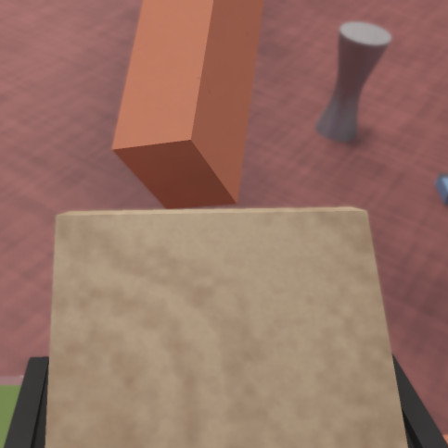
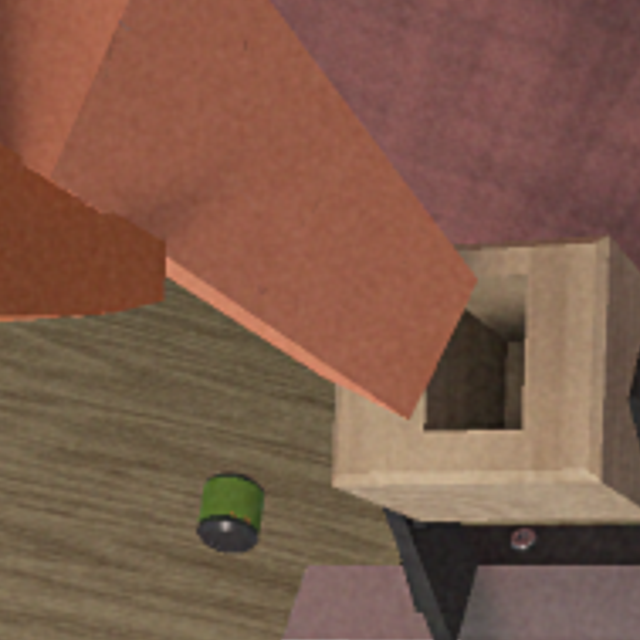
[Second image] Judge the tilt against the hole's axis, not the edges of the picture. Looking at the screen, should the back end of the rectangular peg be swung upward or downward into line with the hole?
upward
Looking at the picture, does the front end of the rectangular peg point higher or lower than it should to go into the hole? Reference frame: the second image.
higher
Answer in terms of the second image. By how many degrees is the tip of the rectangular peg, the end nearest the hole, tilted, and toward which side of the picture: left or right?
10° to the left
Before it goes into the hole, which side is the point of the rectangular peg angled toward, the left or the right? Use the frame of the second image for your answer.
It's angled toward the left.
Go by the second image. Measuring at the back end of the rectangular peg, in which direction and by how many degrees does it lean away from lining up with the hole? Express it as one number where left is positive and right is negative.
-10°
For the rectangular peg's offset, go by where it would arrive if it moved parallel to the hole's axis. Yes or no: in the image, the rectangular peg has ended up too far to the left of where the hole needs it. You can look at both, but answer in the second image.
Yes
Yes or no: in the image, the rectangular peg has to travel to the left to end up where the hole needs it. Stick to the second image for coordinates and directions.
No
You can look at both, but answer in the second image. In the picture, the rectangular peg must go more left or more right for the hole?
More right
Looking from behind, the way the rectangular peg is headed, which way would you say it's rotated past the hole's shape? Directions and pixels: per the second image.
Clockwise.
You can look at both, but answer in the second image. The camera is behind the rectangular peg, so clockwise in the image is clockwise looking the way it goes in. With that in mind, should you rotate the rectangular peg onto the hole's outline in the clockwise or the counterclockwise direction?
Rotate it in the counterclockwise direction.
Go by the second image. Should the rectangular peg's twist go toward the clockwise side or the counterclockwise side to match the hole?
counterclockwise
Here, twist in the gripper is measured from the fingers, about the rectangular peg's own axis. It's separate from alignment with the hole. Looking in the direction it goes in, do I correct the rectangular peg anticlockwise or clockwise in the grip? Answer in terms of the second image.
anticlockwise
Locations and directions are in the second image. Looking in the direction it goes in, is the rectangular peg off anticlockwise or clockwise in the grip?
clockwise
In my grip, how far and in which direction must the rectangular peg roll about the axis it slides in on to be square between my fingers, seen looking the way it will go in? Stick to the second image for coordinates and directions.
25° counterclockwise
